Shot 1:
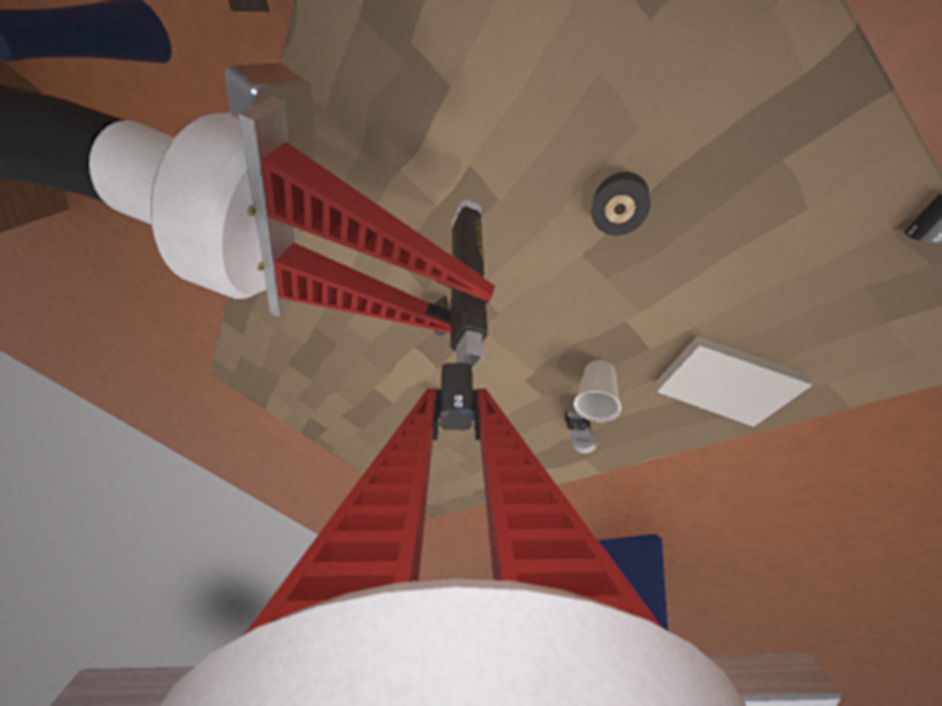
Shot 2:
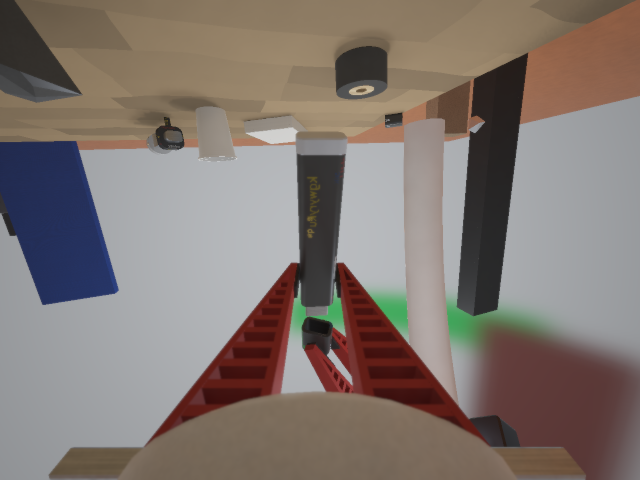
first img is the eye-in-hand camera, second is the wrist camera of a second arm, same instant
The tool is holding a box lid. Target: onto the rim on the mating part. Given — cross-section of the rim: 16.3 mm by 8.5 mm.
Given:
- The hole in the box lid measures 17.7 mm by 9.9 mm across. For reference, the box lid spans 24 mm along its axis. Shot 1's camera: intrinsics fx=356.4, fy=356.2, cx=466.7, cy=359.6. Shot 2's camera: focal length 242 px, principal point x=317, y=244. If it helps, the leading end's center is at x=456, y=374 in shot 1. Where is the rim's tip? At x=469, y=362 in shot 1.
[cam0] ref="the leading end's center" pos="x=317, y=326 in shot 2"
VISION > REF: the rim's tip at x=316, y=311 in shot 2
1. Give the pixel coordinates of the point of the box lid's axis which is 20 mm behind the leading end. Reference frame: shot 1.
x=456, y=413
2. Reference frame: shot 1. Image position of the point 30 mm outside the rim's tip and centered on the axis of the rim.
x=470, y=417
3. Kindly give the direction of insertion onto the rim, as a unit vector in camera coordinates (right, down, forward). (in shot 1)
[-0.01, -0.83, 0.56]
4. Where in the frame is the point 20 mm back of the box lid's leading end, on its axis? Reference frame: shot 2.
x=316, y=342
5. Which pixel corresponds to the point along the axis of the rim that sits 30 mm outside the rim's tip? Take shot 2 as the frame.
x=315, y=335
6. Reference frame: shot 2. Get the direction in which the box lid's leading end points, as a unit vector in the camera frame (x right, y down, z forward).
[0.02, -0.81, -0.58]
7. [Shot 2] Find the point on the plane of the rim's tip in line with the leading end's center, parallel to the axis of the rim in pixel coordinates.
x=317, y=318
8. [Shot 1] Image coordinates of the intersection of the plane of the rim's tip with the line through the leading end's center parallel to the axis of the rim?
x=456, y=359
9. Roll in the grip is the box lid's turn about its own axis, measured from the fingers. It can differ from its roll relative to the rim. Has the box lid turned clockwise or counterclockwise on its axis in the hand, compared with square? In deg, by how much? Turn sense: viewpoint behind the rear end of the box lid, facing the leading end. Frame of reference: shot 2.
clockwise, 1.4°
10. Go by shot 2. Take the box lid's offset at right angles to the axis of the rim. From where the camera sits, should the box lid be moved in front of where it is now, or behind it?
behind
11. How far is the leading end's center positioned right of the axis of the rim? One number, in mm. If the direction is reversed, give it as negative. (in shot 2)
+1.0
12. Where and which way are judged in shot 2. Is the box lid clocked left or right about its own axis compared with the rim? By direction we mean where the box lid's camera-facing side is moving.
left
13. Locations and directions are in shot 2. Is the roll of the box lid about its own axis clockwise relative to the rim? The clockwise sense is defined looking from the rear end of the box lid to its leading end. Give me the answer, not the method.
no
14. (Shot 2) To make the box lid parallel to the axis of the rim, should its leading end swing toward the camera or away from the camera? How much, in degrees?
0.0°
